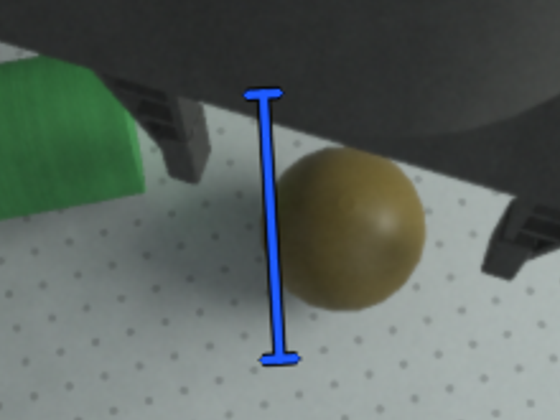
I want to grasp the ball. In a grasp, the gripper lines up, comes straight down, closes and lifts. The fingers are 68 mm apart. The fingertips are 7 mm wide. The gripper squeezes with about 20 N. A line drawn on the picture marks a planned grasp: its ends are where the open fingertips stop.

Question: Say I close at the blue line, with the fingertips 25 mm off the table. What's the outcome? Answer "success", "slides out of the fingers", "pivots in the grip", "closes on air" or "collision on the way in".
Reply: slides out of the fingers
